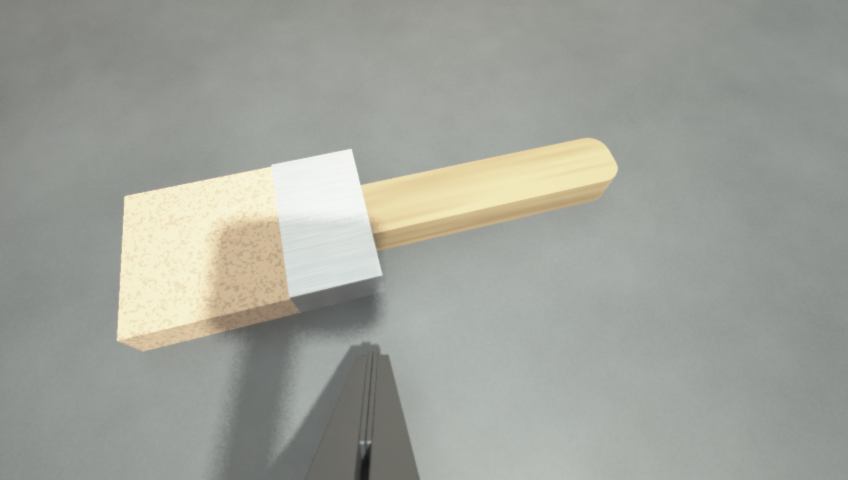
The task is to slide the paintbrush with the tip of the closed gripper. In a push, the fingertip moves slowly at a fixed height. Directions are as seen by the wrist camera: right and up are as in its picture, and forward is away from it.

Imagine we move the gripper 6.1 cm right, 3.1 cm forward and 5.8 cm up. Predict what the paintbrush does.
It slides, and turns counterclockwise by about 5° (seen from above).
